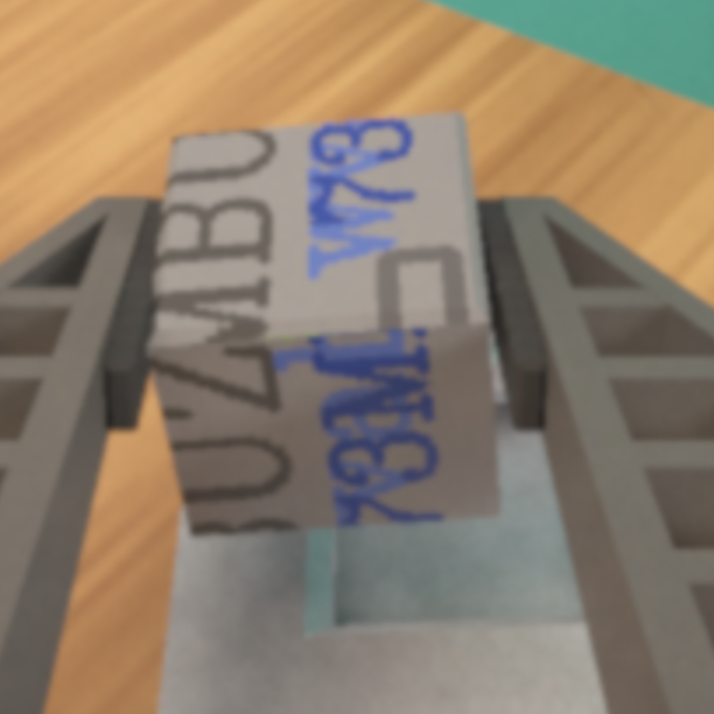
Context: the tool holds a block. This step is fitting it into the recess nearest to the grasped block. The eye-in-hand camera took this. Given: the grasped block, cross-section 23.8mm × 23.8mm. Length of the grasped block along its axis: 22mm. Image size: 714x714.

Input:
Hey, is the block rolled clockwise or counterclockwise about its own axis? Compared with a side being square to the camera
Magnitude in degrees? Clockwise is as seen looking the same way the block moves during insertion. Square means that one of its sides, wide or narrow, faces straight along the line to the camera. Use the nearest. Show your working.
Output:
Across its lower end, its midline runs from (212, 427) to (478, 408)
Square to the camera, that would run from (212, 437) to (477, 398)
So it's rolled about 6° clockwise
So: Clockwise, 6 degrees
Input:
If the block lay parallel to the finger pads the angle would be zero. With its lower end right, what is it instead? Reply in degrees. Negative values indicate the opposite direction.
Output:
6
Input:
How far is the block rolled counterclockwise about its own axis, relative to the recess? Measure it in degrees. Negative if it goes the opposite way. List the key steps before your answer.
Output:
Across its lower end, its midline runs from (212, 427) to (478, 408)
Matched to the recess, that would run from (212, 425) to (478, 410)
So it's rolled about 1° counterclockwise
So: 1
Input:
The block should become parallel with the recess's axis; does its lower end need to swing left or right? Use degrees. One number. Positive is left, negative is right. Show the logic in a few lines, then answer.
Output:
Lower end at (344, 417)
20 mm back along its center line: (319, 235)
If it were straight, that would be at (319, 235)
The difference has a component of 0.2 px left
At about 13.29 px/mm, that's 0.2 / 13.29 = 0.0 mm
Its top leans asin(0.0 / 20) = 0° that way
So: 0
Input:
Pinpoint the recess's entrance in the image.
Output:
(475, 485)
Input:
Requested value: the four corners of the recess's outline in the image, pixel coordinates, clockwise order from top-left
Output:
(334, 387), (603, 372), (640, 599), (329, 613)
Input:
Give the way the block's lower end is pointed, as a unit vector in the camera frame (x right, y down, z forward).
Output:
[0.10, 0.80, 0.59]
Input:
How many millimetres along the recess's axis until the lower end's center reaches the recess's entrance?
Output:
9.8 mm
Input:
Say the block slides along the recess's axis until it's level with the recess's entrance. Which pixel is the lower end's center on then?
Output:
(355, 496)
